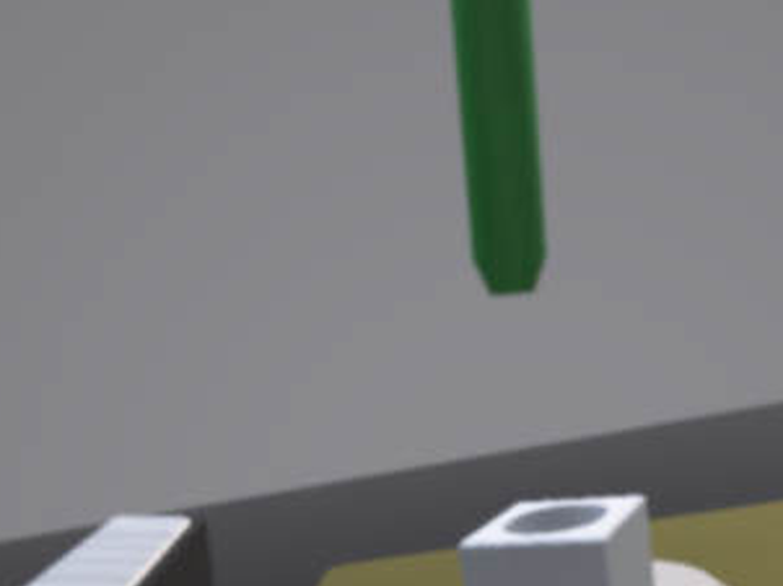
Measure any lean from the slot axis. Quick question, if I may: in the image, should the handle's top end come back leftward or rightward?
It should come back 4° leftward.

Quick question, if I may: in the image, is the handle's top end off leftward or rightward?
It is off 4° rightward.

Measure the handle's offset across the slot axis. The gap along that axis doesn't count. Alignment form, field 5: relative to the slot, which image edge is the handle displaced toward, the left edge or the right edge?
Left edge

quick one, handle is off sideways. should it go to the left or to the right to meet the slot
to the right

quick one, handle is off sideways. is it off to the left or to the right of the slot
to the left

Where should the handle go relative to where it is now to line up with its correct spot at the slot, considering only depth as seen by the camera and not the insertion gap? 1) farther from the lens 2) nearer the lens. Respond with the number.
1

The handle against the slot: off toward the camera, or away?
toward the camera
